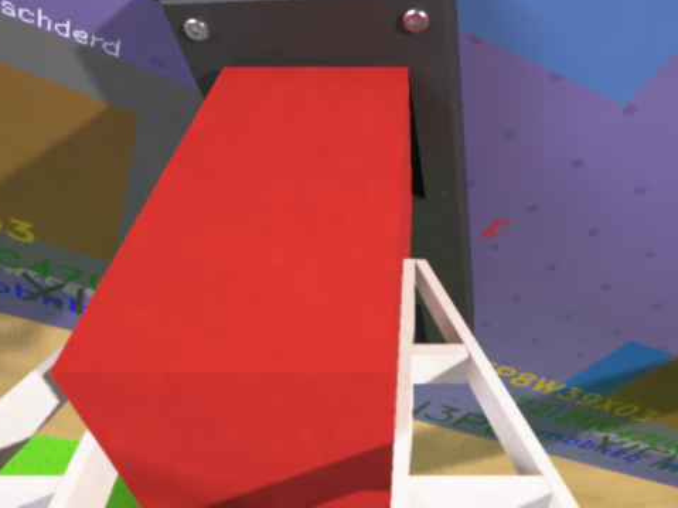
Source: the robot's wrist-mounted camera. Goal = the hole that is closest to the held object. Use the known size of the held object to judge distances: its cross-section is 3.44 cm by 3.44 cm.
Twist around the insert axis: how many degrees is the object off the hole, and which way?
4.6°, clockwise
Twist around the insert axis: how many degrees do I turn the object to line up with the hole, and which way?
4.6°, counterclockwise
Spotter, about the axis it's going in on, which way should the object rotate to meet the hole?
Counterclockwise
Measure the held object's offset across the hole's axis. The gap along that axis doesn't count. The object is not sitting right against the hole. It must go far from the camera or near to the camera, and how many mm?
Far from the camera, by 3.6 mm.
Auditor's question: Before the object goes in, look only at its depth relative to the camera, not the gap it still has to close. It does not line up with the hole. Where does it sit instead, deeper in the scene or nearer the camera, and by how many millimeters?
Nearer the camera, 3.6 mm
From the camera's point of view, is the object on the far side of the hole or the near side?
The near side
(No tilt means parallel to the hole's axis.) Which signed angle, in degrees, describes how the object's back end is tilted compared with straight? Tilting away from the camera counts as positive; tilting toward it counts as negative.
-8.4°
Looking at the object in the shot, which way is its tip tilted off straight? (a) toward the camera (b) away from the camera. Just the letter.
b
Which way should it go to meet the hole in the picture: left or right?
Right
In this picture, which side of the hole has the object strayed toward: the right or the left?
It has strayed toward the left.
